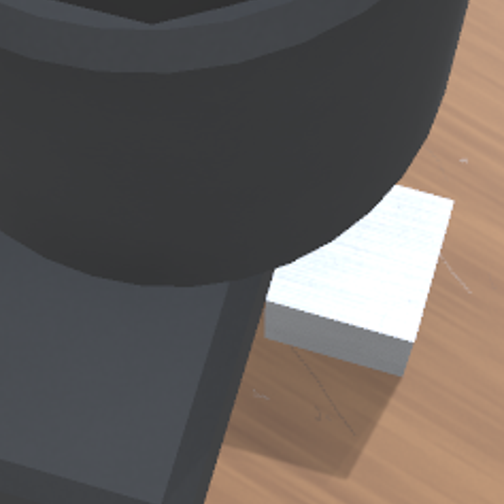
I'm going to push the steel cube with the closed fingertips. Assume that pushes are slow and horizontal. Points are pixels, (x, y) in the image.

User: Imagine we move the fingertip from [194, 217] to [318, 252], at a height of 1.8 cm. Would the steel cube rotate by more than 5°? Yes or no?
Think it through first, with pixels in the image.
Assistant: In the image, it goes mostly right.
The center of mass is at [356, 271]. Projected to the push's height, it's at [357, 263].
The push's line passes through the center of mass.
Pushing right, through the center of mass, slides it with almost no turn.
Answer: No
